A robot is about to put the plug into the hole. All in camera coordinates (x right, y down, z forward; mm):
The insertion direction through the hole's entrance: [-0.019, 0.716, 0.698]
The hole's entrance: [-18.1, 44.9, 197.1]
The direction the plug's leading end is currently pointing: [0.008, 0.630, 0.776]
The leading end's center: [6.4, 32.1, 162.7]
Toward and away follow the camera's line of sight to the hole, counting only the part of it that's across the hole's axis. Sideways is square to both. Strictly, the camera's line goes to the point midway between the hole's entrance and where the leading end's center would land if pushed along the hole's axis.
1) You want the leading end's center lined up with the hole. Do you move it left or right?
left
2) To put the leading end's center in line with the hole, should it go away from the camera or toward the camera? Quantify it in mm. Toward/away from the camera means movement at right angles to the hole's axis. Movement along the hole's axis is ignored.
16.4 mm away
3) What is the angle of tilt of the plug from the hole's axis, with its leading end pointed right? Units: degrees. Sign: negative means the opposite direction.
+2
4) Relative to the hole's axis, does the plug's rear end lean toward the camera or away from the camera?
toward
